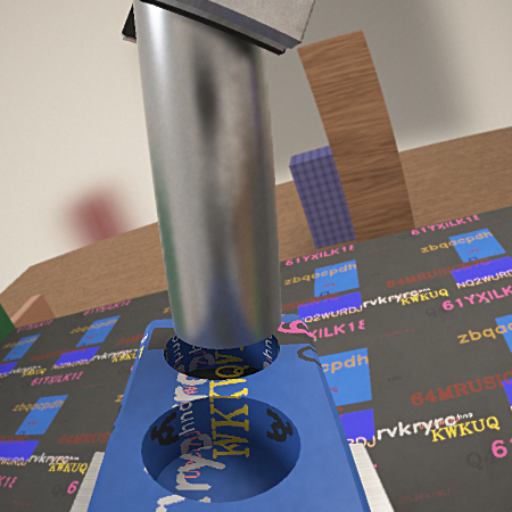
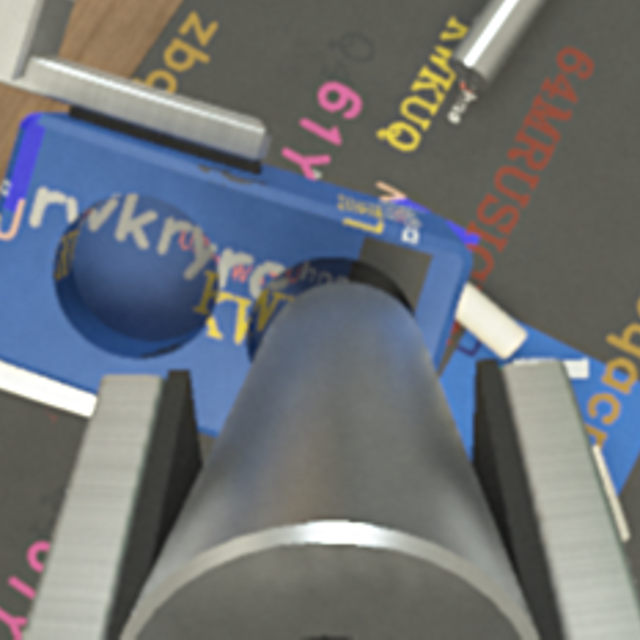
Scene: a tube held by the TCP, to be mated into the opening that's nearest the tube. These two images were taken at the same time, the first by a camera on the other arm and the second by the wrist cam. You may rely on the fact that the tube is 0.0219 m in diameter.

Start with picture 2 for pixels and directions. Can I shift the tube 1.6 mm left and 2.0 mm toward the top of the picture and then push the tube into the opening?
Not yet. Swing the tube's back end 3° toward the bottom of the picture, pivoting on its tip. Then make that move, and push it straight in.
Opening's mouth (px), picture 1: (221, 347)
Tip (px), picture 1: (227, 320)
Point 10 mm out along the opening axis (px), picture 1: (219, 302)
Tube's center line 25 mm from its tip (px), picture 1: (215, 198)
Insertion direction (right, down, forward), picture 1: [0.04, 0.93, 0.37]
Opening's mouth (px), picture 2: (332, 339)
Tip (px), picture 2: (343, 362)
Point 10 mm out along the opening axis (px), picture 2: (330, 357)
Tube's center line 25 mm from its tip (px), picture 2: (342, 407)
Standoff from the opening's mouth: 4.9 mm
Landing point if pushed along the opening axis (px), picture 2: (343, 353)
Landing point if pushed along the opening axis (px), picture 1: (228, 342)
